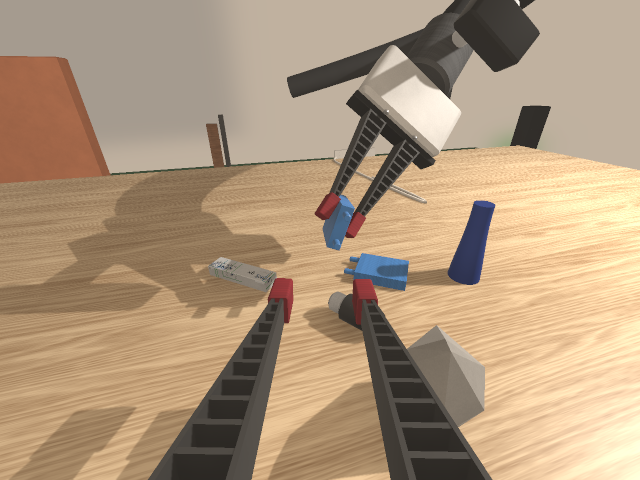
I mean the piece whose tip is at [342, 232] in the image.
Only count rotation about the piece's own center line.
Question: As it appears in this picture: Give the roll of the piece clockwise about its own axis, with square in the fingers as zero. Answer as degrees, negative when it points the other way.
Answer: -19
